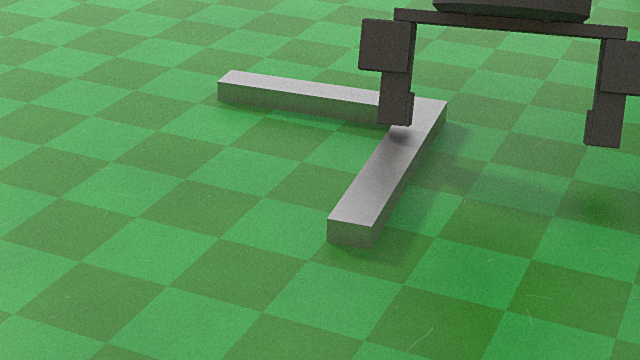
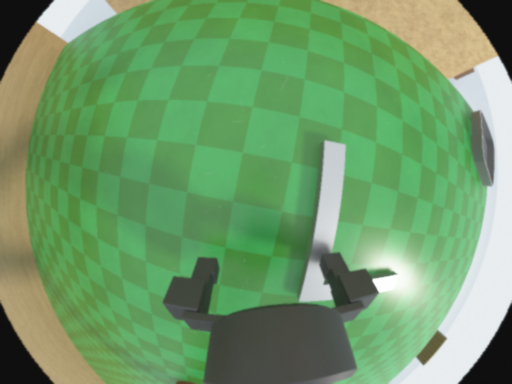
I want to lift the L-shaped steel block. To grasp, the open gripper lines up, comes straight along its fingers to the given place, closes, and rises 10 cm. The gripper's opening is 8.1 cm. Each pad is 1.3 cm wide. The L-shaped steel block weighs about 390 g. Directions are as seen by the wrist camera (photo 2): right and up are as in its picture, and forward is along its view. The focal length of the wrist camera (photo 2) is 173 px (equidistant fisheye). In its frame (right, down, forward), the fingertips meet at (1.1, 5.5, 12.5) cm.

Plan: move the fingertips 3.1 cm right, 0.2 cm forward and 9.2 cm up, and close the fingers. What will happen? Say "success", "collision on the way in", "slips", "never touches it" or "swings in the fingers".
swings in the fingers

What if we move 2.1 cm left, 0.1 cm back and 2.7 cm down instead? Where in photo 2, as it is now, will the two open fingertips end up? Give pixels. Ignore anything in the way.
(197, 289) and (293, 290)

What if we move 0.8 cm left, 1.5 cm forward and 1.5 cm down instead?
(214, 271) and (305, 269)

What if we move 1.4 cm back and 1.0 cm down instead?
(215, 282) and (325, 277)
